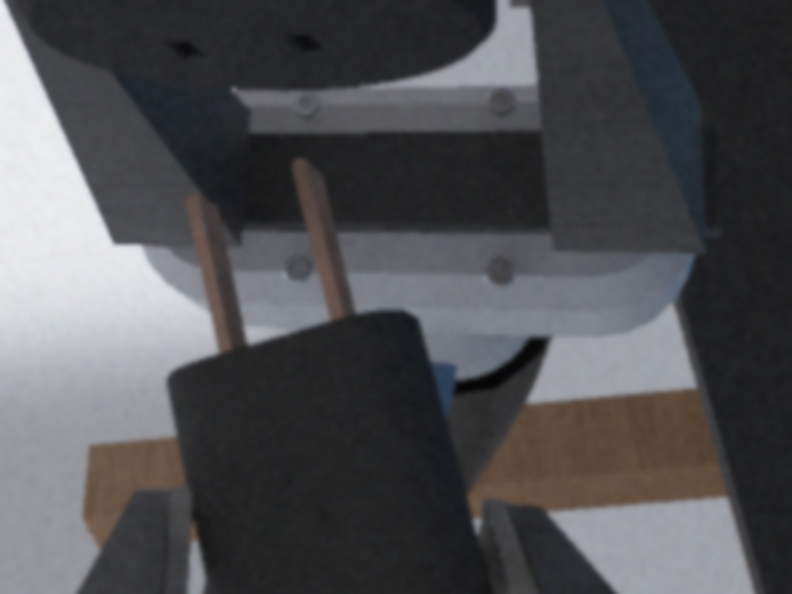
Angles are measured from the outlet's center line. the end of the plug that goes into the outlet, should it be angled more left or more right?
right

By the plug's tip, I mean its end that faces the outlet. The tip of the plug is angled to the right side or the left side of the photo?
It is angled to the left side.

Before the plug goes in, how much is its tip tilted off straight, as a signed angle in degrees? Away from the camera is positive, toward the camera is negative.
+8°

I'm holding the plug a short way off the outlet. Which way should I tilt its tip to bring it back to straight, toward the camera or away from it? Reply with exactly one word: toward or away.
toward

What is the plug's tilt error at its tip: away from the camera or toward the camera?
The tip is off by 8° away from the camera.

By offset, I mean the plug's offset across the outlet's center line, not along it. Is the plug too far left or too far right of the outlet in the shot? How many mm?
Right, 1 mm

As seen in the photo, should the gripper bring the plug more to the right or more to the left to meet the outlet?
It should bring it more to the left.

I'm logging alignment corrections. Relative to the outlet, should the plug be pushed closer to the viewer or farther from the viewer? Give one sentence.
It should be pushed closer to the viewer.
